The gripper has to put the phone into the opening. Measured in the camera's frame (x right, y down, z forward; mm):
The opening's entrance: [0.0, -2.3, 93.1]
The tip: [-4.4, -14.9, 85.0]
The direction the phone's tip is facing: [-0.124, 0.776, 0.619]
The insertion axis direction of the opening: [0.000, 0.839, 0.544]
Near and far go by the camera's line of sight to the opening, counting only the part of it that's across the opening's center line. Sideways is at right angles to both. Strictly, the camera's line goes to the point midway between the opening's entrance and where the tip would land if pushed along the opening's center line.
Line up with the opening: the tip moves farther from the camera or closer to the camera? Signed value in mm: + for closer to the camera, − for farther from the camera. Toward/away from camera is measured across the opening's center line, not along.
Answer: 0
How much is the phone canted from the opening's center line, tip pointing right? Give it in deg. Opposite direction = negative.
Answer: -7
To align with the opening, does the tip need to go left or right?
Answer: Right
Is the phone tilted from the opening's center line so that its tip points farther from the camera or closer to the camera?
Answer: Farther
